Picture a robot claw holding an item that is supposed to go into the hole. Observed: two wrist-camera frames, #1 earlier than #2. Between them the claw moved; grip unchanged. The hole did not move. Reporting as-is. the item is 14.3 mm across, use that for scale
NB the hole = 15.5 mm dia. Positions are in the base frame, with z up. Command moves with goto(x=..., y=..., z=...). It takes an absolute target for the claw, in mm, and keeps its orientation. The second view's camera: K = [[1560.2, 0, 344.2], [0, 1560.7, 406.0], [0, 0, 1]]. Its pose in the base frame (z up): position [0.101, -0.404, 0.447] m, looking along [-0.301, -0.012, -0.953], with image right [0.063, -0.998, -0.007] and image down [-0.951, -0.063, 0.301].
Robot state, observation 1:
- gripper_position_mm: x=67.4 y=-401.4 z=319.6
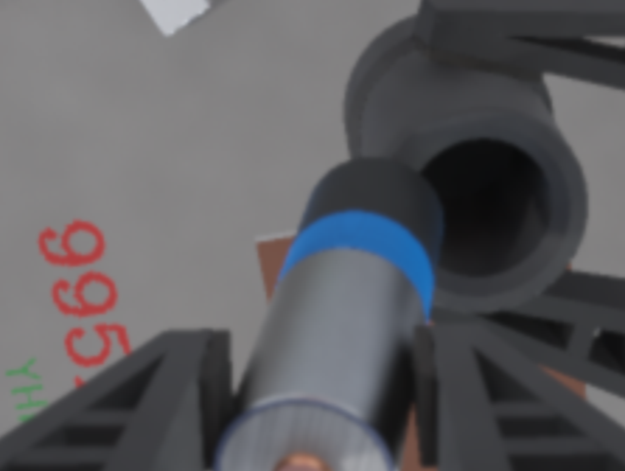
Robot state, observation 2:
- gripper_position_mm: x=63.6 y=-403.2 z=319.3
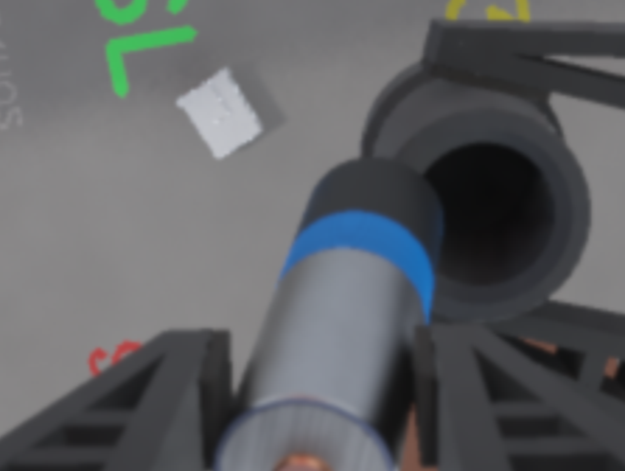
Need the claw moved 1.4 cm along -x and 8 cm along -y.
goto(x=49.6, y=-483.2, z=319.3)
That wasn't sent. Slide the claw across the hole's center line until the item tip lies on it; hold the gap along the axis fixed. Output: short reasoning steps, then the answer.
Now at x=63.6 y=-403.2 z=319.3
Move by x=0.4 y=-11.4 z=0.0
x: 63.6 + 0.4 = 64.0
y: -403.2 - 11.4 = -414.6
z: 319.3 + 0.0 = 319.3
=> goto(x=64.0, y=-414.6, z=319.3)
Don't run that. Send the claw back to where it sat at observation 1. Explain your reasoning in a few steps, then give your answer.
Now at x=63.6 y=-403.2 z=319.3
Move by x=3.8 y=1.8 z=0.3
x: 63.6 + 3.8 = 67.4
y: -403.2 + 1.8 = -401.4
z: 319.3 + 0.3 = 319.6
=> goto(x=67.4, y=-401.4, z=319.6)
